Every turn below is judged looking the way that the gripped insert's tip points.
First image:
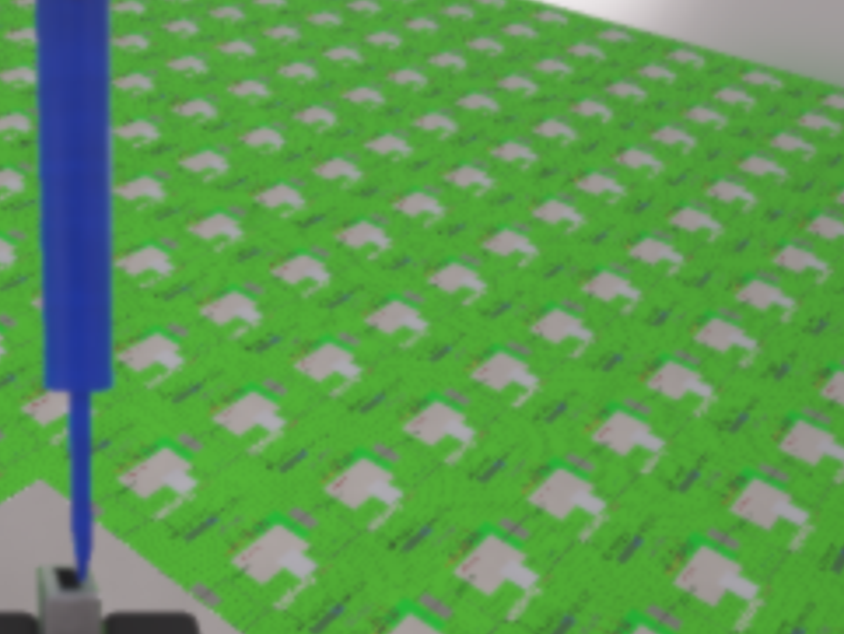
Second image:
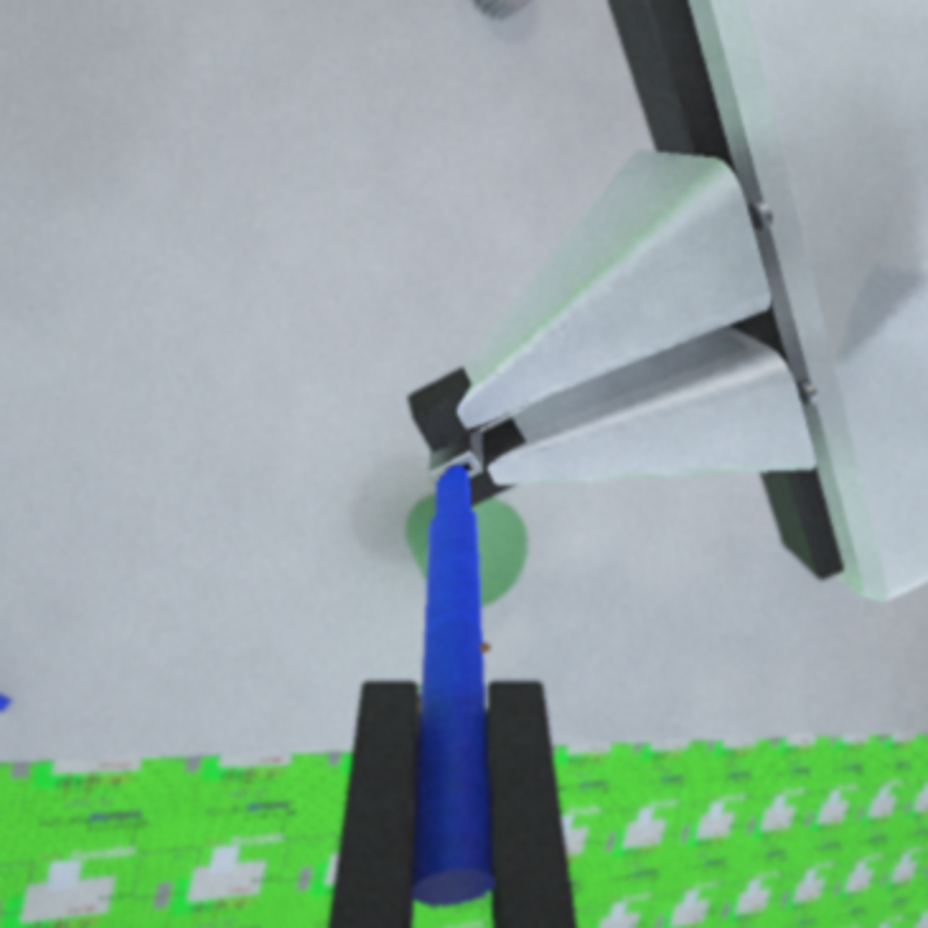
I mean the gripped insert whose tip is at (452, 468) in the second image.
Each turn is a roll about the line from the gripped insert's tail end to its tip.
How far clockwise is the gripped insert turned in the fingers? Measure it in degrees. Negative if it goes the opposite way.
-29
